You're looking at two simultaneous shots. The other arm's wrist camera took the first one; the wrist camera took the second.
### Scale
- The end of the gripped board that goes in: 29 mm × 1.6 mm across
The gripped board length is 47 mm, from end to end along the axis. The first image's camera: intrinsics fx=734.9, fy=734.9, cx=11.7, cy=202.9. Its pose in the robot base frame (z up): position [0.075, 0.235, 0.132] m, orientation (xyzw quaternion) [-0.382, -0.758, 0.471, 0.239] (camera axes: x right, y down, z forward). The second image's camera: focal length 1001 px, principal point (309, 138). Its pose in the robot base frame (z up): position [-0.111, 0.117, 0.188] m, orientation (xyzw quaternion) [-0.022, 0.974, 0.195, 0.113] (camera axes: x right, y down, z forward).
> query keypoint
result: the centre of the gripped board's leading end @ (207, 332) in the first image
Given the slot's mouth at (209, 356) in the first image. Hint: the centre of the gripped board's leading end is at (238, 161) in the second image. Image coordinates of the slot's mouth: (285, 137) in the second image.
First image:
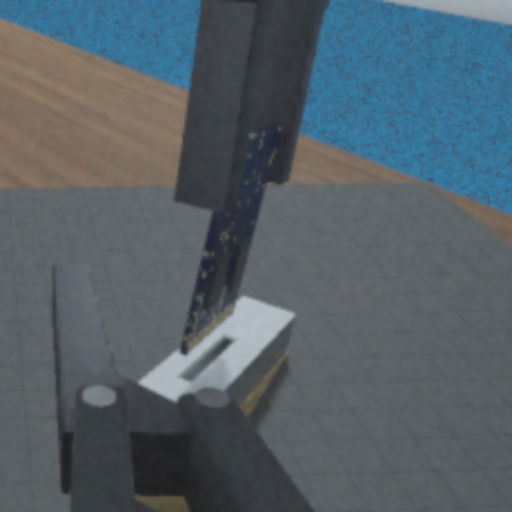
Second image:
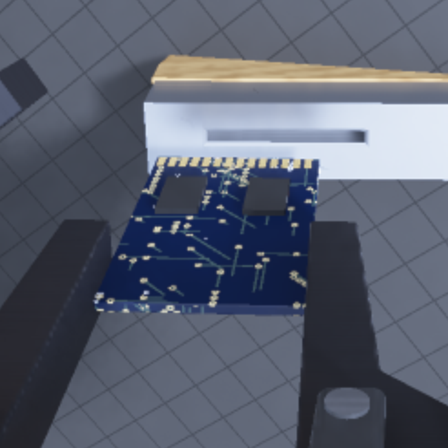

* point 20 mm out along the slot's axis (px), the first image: (226, 279)
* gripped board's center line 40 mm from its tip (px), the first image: (249, 164)
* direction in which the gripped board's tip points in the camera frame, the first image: [-0.13, 0.94, 0.32]
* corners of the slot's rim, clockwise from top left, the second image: (205, 131), (365, 132), (365, 143), (206, 143)
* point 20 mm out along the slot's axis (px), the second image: (279, 183)
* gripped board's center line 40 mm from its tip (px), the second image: (206, 283)
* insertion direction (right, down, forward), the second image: [0.03, -0.38, 0.92]
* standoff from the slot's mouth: 9 mm
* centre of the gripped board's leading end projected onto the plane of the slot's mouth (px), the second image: (243, 141)
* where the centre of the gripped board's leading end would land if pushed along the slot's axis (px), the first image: (199, 369)
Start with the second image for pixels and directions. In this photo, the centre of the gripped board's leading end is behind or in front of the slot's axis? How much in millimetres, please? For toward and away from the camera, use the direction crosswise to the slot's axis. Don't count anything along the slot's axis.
behind, 2 mm
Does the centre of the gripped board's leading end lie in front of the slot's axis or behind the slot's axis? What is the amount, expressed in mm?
behind, 2 mm
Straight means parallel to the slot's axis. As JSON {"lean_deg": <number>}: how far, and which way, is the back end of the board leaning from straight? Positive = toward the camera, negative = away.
{"lean_deg": -2}
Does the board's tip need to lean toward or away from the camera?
It needs to lean away from the camera.
